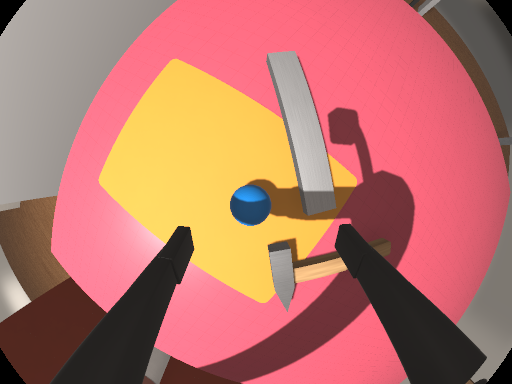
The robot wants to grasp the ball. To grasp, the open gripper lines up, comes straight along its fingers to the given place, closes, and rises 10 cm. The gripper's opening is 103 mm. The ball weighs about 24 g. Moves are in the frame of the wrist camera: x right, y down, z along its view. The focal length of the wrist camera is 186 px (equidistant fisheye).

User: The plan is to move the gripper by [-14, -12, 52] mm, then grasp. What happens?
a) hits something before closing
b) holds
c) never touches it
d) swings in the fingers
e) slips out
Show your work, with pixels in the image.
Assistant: Open fingertips: [196, 213] and [302, 212]
Their height above the table: 37 mm
Way in: clear.
The fingers overlap it by 5 mm from their tips.
They meet a corner or a slope.
That's too steep for friction to hold.
Answer: e

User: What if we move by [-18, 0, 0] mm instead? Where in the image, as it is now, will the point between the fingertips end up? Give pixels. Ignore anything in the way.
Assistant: [240, 239]

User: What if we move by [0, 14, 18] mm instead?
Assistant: [265, 251]
